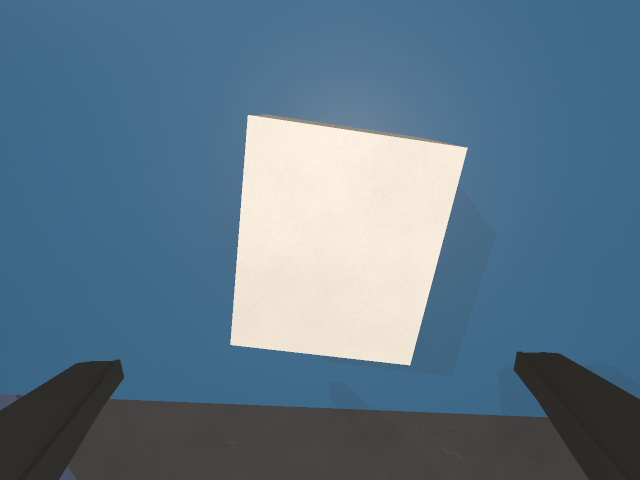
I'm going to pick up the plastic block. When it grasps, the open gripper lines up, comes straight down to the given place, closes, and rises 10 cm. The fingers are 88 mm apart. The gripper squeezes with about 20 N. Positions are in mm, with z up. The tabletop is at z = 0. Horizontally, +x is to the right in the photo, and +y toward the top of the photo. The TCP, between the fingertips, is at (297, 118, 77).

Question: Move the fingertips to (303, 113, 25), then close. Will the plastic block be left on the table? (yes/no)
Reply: no

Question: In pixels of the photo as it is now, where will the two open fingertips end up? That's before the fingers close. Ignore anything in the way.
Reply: (211, 286) and (453, 282)

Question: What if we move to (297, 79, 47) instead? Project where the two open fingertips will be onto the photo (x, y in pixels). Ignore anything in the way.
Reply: (187, 407) and (448, 402)
